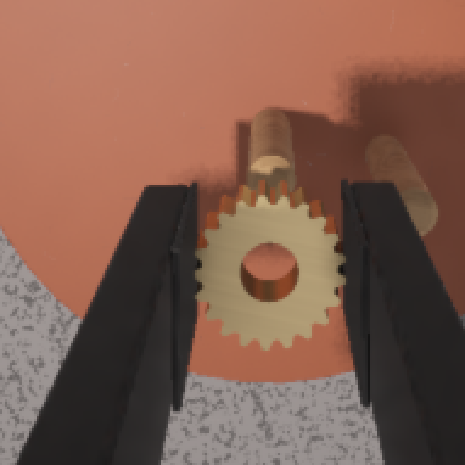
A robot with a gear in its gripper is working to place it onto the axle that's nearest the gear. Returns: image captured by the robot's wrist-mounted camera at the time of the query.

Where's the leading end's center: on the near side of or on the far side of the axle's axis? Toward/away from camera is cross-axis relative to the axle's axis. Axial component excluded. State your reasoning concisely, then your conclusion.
Leading end at (269, 252), axle at (271, 182)
Gap along the axis ≈ 7.5 mm
Pushed straight on, it lands at (269, 233)
Its miss has a component of 50.6 px to the far side
Scale that way ≈ 5.4 px/mm
Offset = 50.6 / 5.4 = 9.4 mm
Answer: Far side

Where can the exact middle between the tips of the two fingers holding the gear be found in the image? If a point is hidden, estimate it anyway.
(270, 244)

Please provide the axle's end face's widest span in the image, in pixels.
34 px

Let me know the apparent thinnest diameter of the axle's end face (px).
34 px

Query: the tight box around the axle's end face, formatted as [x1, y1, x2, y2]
[254, 165, 288, 199]

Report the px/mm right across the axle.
5.4

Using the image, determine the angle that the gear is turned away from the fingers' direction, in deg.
0°
